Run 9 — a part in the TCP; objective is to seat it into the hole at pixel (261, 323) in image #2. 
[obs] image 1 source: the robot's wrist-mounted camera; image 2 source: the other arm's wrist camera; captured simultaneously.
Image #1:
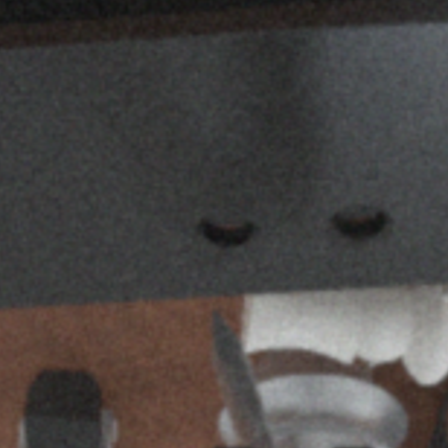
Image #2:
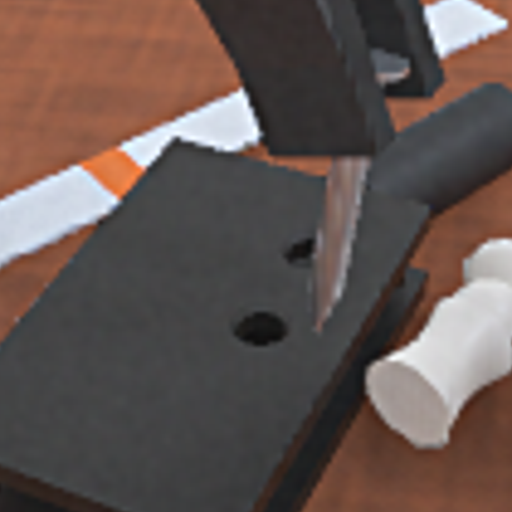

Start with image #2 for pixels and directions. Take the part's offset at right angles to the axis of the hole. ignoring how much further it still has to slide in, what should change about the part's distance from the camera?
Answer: make it farther
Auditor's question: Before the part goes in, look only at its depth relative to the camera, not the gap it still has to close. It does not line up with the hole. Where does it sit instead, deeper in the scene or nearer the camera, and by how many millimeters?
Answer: Nearer the camera, 8.0 mm
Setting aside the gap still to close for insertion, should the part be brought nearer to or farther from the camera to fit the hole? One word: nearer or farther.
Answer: farther
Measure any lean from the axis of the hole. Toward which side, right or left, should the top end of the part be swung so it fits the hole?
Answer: left
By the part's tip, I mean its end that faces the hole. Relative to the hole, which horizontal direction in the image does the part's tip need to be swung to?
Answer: Right
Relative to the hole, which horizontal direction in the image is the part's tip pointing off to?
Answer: Left
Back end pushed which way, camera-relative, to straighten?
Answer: Toward the camera.
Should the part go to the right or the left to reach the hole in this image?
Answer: The left
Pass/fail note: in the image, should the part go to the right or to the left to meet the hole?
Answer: To the left
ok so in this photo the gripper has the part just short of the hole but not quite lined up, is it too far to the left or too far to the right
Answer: too far to the right
